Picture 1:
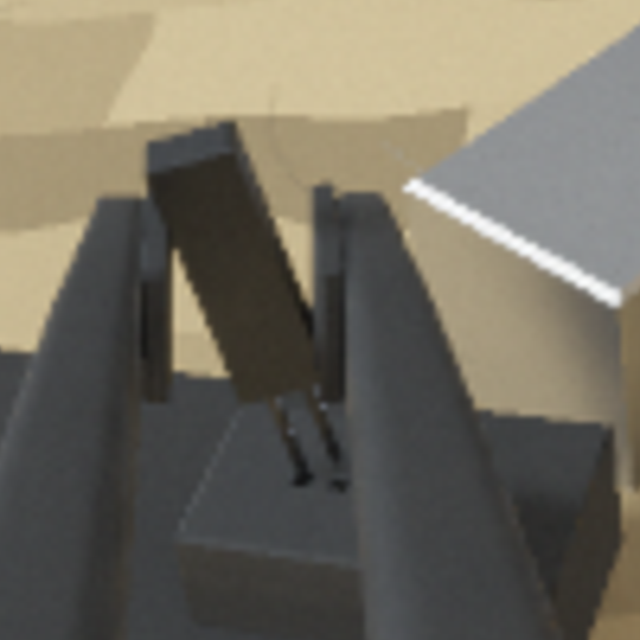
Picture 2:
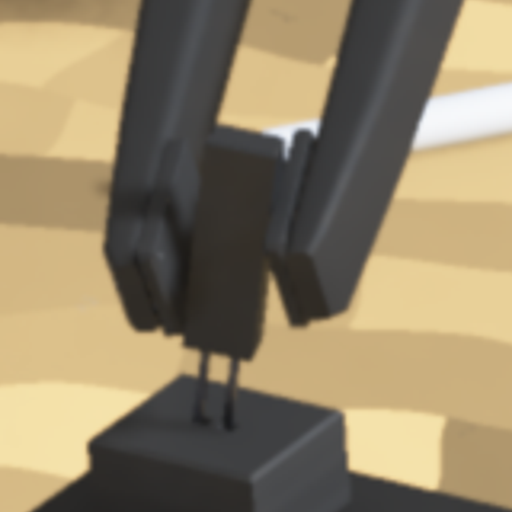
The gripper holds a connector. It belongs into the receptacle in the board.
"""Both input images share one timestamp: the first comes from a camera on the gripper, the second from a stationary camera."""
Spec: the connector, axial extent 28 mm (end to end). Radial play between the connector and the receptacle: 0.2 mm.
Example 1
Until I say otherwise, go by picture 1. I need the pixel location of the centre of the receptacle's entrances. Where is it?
[322, 481]
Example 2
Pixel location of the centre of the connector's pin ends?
[320, 465]
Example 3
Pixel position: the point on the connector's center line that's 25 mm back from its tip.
[201, 177]
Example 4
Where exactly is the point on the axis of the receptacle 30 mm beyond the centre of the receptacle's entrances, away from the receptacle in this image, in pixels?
[263, 133]
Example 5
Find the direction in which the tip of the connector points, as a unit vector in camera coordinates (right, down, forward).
[0.31, 0.84, 0.44]
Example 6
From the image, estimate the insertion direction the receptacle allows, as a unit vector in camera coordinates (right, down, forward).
[0.13, 0.85, 0.52]
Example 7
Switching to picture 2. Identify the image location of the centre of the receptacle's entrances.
[215, 423]
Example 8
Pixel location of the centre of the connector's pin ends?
[212, 424]
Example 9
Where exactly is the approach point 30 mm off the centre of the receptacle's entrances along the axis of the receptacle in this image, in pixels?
[192, 94]
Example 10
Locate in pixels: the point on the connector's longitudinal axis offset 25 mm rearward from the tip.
[242, 166]
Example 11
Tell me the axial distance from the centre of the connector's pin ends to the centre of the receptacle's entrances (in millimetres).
0.5 mm
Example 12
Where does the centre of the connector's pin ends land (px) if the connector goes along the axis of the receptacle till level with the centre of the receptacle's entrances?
[212, 429]
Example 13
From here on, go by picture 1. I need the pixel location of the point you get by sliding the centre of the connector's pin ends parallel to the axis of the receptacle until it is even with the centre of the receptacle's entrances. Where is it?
[321, 470]
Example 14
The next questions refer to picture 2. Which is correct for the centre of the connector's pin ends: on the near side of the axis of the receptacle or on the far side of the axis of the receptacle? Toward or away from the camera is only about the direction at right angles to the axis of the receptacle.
Near side
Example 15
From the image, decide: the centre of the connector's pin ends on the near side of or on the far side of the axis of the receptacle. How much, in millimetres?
Near side, 1.1 mm
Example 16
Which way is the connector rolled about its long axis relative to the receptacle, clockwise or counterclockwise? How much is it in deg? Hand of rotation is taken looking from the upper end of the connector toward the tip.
Hard to tell from this view: probably between 3.0° clockwise and 35.0° counterclockwise. A closer look or another angle would help.
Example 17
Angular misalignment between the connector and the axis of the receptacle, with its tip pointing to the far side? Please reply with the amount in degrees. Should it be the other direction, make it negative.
6.7
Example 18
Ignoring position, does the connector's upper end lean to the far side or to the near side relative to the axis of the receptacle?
Near side
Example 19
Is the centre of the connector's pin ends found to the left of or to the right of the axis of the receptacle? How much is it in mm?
Left, 0.3 mm
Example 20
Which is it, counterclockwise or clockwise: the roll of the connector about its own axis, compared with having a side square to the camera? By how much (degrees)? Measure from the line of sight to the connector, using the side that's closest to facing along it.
Unclear from this view: somewhere between 17.0° clockwise and 21.0° counterclockwise. I'd look again from closer, or from another side.
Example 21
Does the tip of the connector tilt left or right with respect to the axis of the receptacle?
Left
